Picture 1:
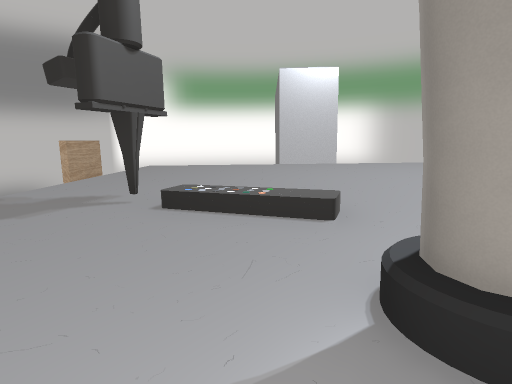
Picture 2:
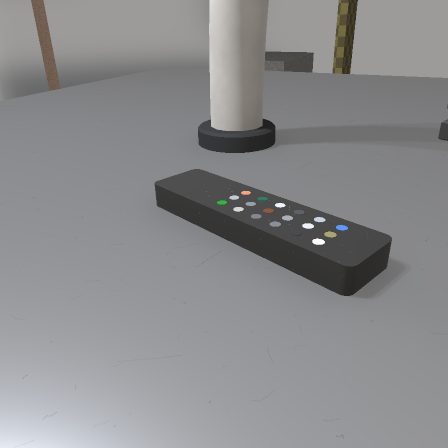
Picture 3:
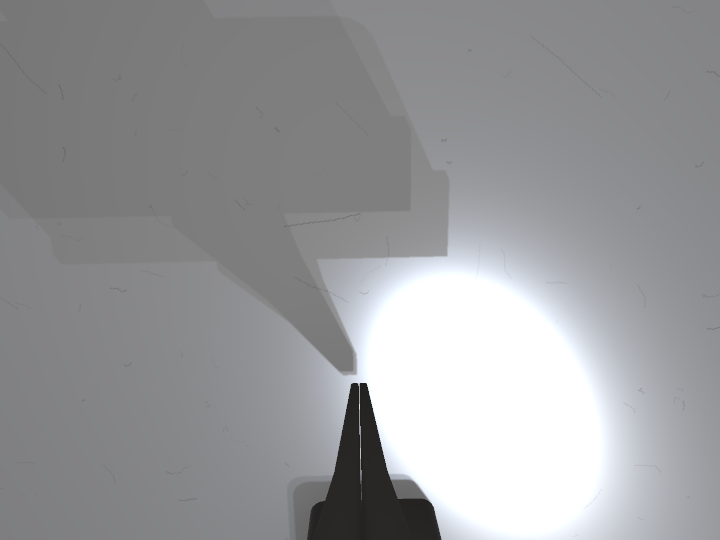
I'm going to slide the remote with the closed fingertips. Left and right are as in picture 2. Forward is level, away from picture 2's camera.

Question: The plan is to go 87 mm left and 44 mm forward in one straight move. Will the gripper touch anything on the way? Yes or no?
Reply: Yes
